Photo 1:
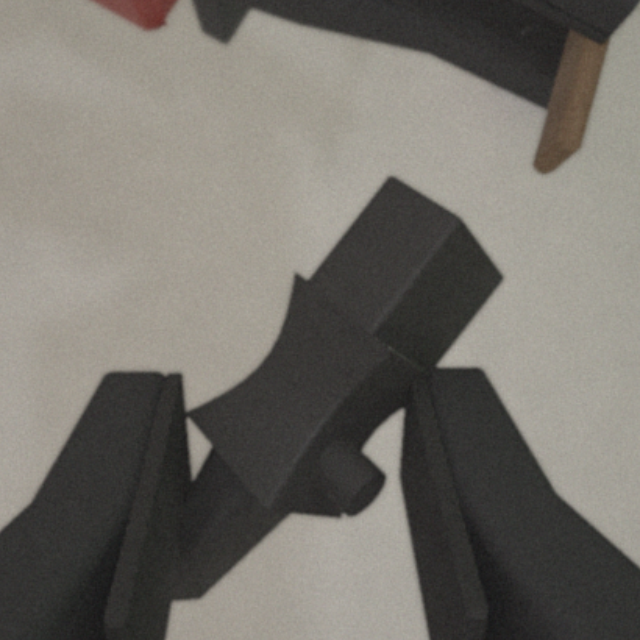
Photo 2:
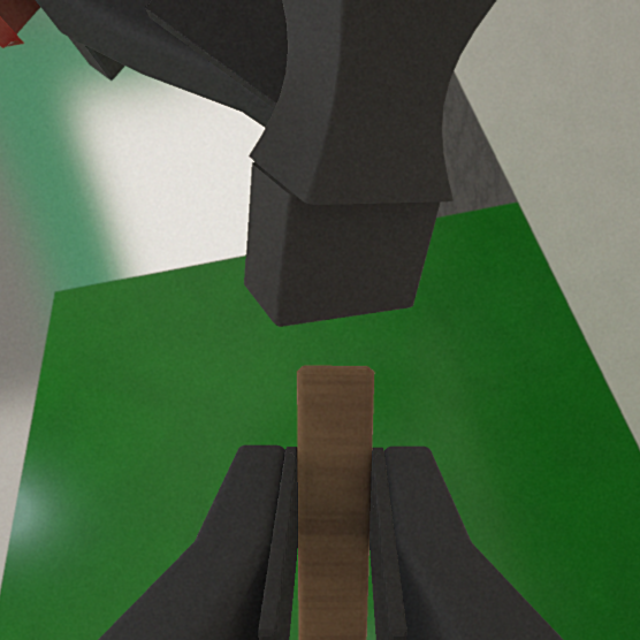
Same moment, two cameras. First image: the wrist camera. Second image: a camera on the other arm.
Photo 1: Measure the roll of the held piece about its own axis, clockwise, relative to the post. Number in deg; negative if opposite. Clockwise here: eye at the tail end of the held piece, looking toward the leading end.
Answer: -31

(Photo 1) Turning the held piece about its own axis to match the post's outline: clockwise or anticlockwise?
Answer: clockwise

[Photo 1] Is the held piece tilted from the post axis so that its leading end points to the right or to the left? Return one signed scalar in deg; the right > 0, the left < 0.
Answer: 21

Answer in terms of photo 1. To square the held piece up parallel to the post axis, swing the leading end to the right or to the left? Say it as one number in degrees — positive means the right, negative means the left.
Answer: -21

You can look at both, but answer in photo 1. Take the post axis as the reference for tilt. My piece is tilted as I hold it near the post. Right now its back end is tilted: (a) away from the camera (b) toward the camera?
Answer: a

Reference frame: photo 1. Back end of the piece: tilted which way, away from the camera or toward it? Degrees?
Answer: Away from the camera, 5°

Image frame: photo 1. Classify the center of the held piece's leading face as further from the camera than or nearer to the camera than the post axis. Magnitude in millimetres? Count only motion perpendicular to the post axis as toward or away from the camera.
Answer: nearer, 2.2 mm

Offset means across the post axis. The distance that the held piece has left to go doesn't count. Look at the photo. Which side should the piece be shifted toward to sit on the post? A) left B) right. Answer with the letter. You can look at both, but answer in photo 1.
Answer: B

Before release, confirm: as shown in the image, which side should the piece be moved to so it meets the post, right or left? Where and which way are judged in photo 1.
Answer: Right
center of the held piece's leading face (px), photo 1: (451, 228)
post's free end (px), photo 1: (553, 162)
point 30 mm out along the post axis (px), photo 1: (476, 441)
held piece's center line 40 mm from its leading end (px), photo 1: (211, 536)
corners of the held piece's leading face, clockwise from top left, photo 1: (388, 171), (463, 217), (507, 278), (442, 236)
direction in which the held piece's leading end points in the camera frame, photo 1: [0.61, -0.79, 0.00]
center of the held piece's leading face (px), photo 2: (329, 296)
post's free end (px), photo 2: (335, 367)
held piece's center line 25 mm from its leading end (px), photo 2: (372, 38)
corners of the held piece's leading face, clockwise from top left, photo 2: (241, 284), (371, 271), (415, 308), (276, 329)
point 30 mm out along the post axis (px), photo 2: (338, 121)
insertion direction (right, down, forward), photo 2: [-0.02, 0.97, 0.22]
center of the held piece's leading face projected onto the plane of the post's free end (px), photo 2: (329, 386)
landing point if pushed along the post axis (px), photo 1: (478, 136)
